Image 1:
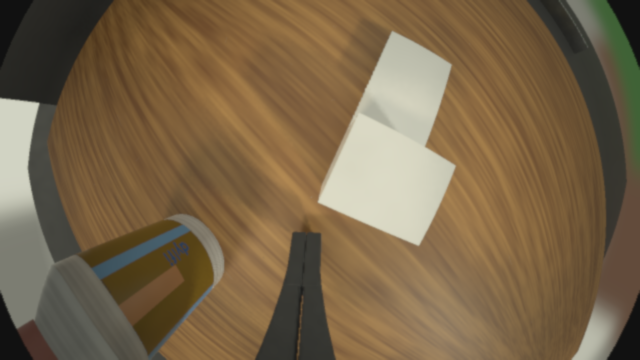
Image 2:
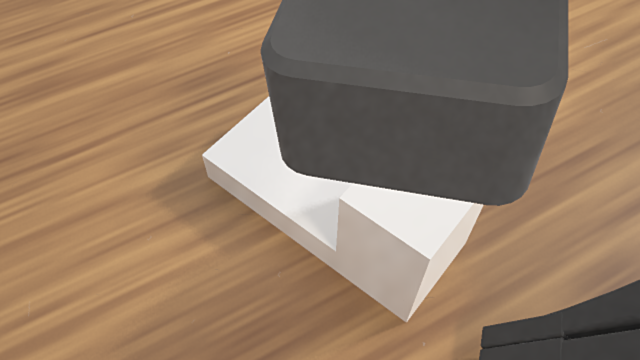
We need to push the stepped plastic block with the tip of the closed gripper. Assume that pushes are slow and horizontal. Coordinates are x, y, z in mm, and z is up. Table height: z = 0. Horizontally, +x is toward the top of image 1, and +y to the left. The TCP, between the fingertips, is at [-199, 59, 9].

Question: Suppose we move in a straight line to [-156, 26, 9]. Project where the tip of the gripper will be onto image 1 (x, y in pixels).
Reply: [371, 158]

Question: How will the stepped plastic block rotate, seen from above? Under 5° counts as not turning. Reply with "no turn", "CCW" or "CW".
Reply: no turn
